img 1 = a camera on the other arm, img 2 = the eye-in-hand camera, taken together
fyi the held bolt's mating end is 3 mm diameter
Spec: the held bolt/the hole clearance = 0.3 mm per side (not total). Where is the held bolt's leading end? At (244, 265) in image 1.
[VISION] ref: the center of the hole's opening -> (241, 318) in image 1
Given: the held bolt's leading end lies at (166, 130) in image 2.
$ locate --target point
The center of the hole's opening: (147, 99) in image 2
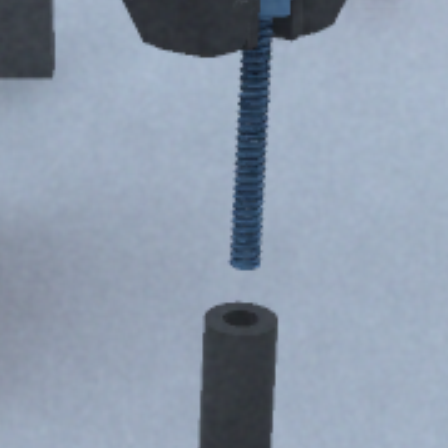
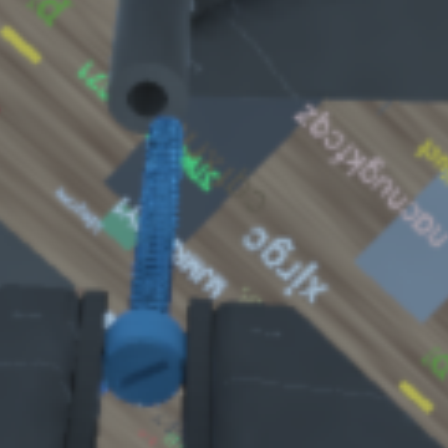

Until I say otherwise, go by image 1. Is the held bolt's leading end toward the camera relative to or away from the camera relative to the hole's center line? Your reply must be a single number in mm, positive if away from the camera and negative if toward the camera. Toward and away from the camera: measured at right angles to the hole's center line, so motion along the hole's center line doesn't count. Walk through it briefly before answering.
Image 1: leading end at (244, 265), hole at (241, 318)
Image 2: leading end at (166, 130), hole at (147, 99)
Let g be the gap along the axis, d the offset away from image 1's camera, and s the offset to the right in image 1
s ≈ 0.1 mm
In image 1 it looks 4.8 mm out along the axis: 0.9 g + 0.43 d = 4.8
In image 2 it looks 1.8 mm across the axis (right is positive): -0.82 d - 0.57 s = 1.8
Solving: g = 6.4 mm, d = -2.3 mm
So: -2.3
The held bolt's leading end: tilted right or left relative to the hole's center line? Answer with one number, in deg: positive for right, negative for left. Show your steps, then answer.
Leading end at (244, 265)
20 mm back along its center line: (256, 54)
If it were straight, that would be at (255, 55)
The difference has a component of 1.3 px right
At about 10.98 px/mm, that's 1.3 / 10.98 = 0.1 mm
Its back end leans asin(0.1 / 20) = 0° that way
So: 0
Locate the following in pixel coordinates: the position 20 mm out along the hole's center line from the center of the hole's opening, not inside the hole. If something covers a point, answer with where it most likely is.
(251, 117)
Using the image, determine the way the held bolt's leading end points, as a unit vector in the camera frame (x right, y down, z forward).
[-0.05, 0.99, 0.12]
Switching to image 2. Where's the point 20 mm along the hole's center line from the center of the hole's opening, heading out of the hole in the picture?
(135, 254)
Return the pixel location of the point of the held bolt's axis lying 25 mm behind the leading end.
(144, 355)
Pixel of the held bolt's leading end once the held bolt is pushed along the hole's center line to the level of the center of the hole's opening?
(168, 87)
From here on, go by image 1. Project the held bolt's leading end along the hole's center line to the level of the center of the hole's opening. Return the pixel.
(241, 329)
